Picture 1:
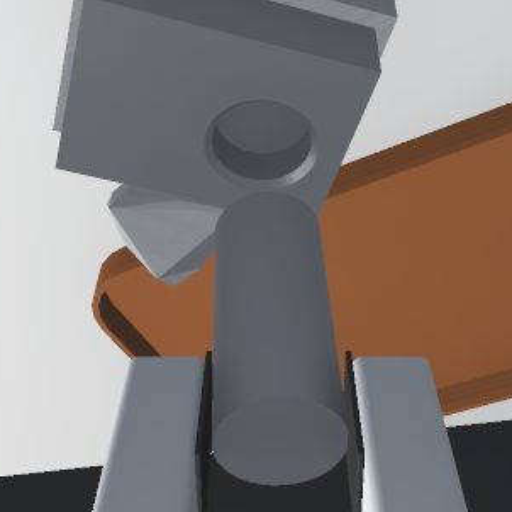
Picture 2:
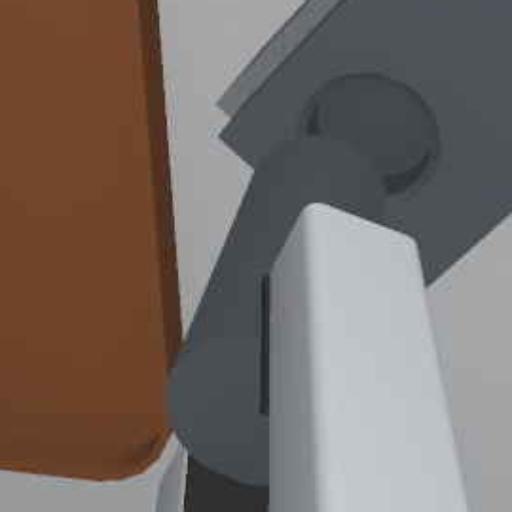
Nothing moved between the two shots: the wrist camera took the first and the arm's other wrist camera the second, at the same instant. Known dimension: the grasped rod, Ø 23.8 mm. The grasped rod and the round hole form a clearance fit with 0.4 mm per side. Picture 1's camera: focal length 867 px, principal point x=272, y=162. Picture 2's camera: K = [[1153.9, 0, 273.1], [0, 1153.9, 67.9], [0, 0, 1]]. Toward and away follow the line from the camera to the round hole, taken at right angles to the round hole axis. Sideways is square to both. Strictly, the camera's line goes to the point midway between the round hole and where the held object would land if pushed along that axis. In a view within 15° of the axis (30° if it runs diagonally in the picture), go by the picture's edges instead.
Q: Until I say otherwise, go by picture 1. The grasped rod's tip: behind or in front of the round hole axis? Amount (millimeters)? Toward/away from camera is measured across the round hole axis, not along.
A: Behind, 4 mm
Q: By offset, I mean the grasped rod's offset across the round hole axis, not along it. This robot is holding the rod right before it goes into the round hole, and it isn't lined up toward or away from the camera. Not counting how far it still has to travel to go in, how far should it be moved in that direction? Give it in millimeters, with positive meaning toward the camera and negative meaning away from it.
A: +4 mm
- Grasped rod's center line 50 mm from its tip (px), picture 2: x=264, y=380
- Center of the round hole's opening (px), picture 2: x=367, y=142
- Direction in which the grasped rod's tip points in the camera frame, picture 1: [-0.04, -0.57, 0.82]
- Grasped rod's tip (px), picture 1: x=267, y=233
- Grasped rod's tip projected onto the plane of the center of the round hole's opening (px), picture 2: x=344, y=141
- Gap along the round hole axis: 27 mm
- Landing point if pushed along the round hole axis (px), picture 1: x=269, y=159
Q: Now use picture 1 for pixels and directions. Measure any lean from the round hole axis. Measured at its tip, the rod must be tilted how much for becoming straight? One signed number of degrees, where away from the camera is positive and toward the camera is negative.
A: -5°
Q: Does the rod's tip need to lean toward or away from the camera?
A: It needs to lean toward the camera.
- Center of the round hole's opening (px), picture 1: x=261, y=146
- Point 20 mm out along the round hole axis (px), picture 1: x=258, y=201
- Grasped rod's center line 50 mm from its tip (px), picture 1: x=278, y=412
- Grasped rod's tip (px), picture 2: x=318, y=197
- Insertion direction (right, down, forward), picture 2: [0.23, -0.30, 0.93]
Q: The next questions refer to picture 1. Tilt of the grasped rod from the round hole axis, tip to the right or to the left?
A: Left
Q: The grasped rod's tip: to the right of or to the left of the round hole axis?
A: Right
